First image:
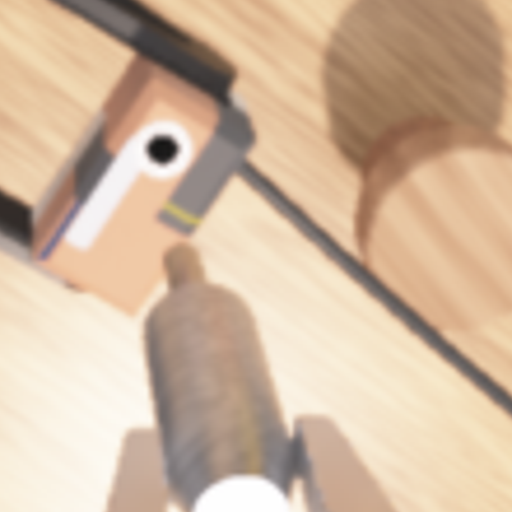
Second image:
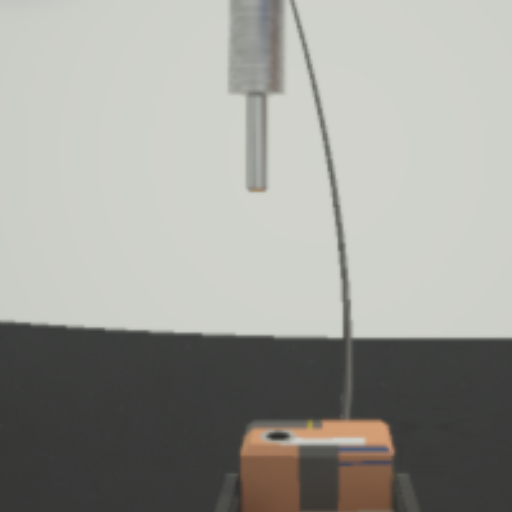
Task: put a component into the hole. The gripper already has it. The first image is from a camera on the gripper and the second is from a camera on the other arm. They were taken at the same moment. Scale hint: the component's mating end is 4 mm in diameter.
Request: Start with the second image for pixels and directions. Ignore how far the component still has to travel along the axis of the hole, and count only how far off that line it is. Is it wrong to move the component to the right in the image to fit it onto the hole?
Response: No
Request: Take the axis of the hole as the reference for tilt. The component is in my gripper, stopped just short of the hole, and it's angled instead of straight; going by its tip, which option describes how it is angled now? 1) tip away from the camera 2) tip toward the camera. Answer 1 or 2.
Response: 2
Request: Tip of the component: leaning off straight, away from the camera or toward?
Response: Toward
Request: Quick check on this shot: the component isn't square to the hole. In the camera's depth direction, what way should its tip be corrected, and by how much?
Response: Away from the camera, 2°
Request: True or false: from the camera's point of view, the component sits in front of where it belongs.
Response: True
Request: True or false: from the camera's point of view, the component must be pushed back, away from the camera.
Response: True
